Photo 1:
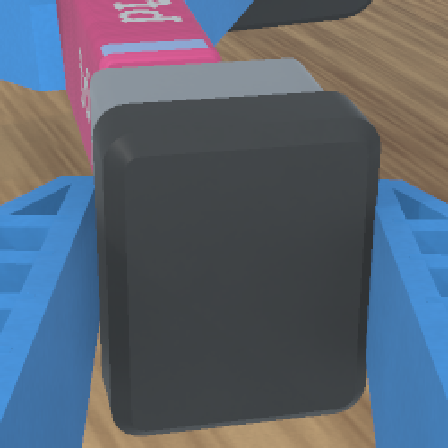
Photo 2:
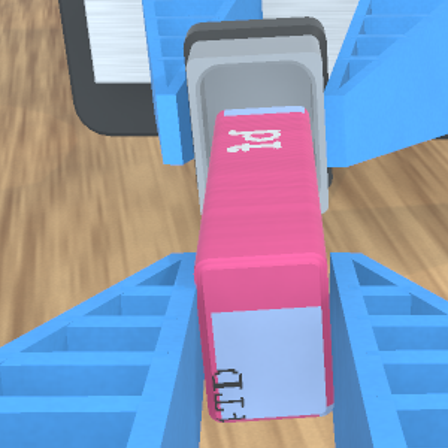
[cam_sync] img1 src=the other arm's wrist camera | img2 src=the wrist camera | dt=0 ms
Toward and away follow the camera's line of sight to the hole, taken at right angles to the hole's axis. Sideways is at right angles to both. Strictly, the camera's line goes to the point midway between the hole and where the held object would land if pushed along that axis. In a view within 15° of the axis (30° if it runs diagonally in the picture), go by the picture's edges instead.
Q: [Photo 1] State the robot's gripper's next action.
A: It's lined up and straight, so guide it straight in.
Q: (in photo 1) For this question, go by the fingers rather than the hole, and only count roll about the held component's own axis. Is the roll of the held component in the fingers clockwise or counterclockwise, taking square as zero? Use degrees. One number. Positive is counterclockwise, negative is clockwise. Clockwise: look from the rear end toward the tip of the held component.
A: 4
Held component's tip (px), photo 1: (163, 136)
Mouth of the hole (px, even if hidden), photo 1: (199, 191)
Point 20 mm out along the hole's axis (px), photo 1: (168, 127)
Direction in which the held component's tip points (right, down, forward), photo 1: [0.24, 0.43, -0.87]
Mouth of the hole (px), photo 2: (259, 138)
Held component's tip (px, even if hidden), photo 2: (266, 169)
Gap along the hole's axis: 16.9 mm
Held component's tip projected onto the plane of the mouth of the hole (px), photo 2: (266, 138)
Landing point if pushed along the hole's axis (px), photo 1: (188, 192)
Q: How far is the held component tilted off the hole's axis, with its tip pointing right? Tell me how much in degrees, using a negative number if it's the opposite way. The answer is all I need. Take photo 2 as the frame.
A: 0
